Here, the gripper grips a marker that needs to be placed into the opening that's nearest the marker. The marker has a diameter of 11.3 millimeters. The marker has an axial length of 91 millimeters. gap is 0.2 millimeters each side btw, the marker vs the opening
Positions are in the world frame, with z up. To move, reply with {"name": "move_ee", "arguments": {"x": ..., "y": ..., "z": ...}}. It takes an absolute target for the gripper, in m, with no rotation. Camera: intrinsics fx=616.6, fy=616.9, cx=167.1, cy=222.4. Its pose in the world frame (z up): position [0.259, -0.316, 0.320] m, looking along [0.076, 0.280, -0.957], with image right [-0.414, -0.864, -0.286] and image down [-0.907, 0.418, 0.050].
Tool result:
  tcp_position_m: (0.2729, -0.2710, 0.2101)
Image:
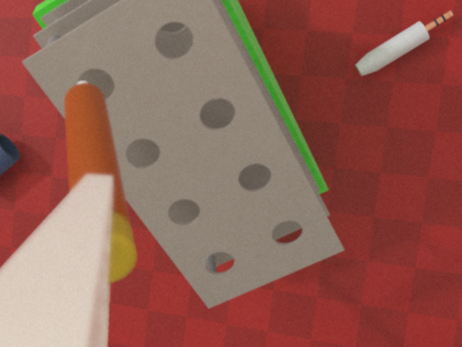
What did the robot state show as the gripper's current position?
(0.2729, -0.2710, 0.2101)
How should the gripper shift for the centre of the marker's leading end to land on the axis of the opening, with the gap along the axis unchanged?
{"name": "move_ee", "arguments": {"x": 0.2672, "y": -0.2702, "z": 0.2057}}
